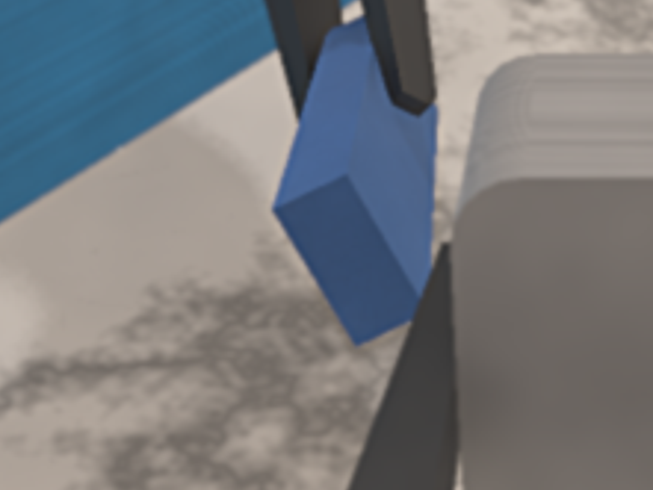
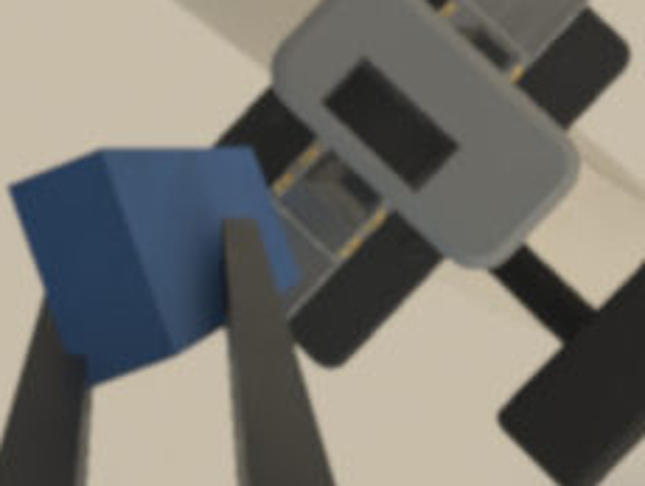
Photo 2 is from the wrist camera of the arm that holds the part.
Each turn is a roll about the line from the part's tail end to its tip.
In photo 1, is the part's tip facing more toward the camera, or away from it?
toward

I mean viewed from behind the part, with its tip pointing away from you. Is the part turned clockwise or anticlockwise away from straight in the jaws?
anticlockwise

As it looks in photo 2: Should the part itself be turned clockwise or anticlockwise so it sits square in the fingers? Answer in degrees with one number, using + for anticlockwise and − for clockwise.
-21
